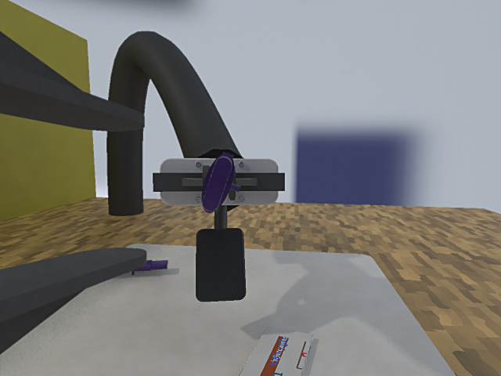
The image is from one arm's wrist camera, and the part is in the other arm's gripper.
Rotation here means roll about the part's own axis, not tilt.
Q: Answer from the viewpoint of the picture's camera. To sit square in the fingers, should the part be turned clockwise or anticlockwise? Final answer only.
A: anticlockwise
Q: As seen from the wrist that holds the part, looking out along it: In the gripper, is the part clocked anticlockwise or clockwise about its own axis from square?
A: anticlockwise
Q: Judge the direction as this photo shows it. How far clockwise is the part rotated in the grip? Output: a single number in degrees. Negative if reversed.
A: 19
